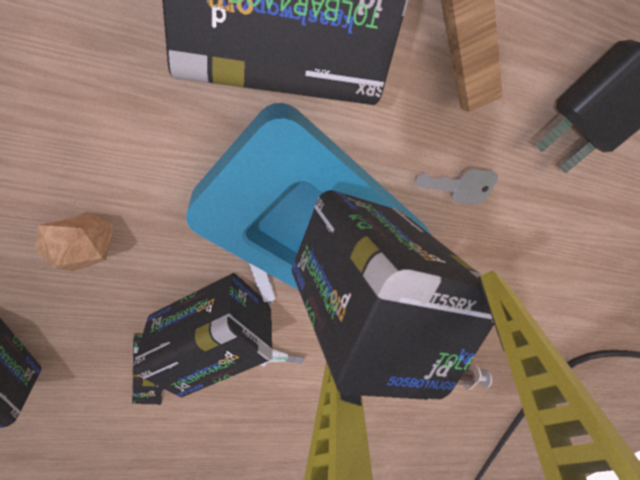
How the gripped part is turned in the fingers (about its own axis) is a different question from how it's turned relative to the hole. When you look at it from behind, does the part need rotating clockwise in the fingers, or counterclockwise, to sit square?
clockwise
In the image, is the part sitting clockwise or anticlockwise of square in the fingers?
anticlockwise
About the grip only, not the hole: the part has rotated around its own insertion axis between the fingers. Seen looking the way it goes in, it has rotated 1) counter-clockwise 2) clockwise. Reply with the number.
1
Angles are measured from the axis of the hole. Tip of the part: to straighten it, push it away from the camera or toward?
Toward
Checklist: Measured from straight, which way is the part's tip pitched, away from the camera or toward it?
The tip is pitched 12° away from the camera.
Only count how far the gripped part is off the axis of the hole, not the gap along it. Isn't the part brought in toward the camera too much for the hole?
Yes
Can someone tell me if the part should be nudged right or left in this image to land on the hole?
It should be nudged left.
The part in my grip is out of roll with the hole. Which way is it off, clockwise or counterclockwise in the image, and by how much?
Counterclockwise, by 21°.
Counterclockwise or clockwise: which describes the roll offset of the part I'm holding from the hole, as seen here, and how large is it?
Counterclockwise, 21°.
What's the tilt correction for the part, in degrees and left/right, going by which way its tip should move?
11° right
